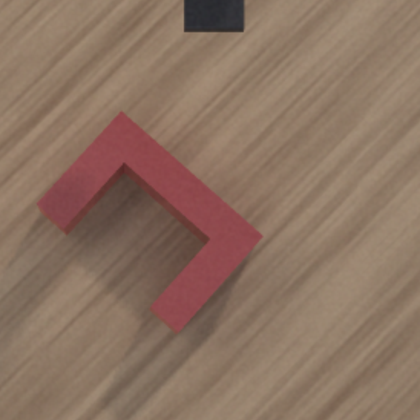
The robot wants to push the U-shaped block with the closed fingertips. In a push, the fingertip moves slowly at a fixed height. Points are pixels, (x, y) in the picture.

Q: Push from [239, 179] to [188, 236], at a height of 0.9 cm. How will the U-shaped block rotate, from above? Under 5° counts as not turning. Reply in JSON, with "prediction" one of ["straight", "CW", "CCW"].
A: {"prediction": "CW"}
